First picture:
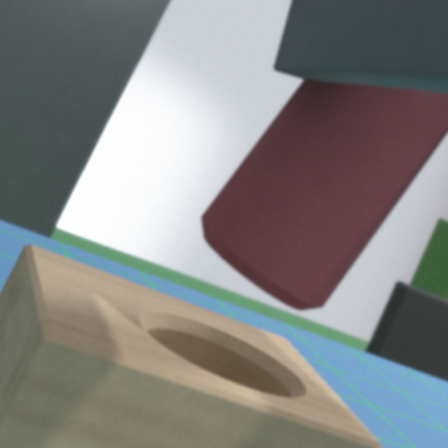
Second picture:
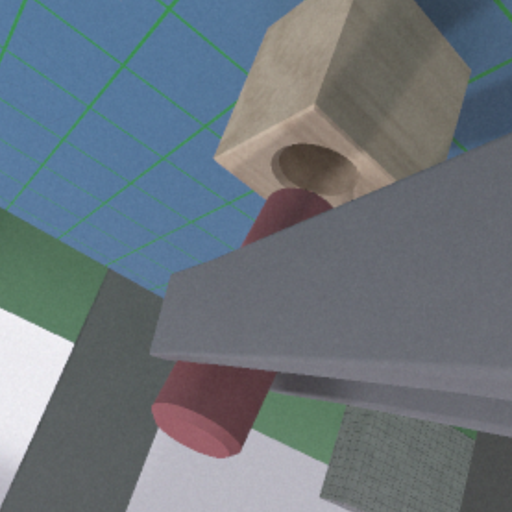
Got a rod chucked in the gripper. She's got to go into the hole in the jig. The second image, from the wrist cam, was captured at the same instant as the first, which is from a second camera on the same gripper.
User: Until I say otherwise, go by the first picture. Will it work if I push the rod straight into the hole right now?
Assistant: No. Swing the rod's rear end 11° left, pivoting on its tip. Shift the rod 1 mm right. Then guide it straight in.
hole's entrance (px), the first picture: (223, 352)
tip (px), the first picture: (253, 272)
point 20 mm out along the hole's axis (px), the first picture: (284, 223)
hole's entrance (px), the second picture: (316, 175)
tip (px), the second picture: (305, 213)
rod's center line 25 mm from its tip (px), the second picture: (269, 284)
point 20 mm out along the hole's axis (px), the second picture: (294, 237)
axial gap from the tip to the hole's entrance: 12 mm
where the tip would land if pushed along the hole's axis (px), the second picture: (317, 177)
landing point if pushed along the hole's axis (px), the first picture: (217, 350)
